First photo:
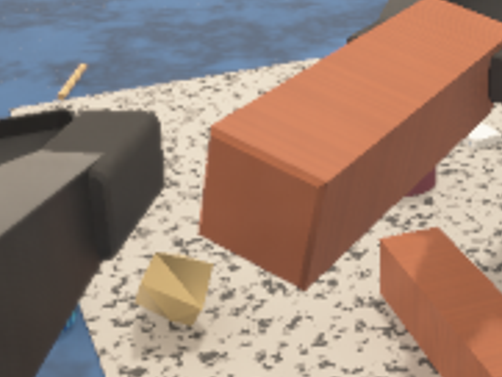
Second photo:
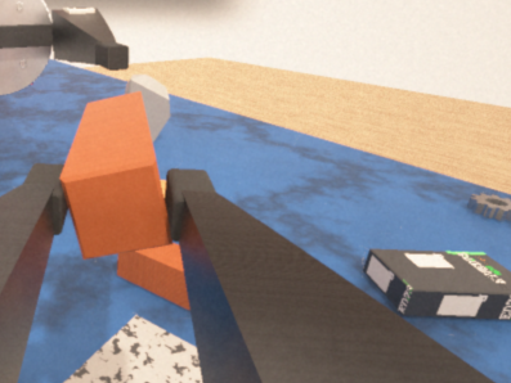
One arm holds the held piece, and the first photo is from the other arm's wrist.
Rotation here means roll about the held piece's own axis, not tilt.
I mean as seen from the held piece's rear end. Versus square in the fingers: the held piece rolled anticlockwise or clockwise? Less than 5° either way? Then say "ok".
anticlockwise
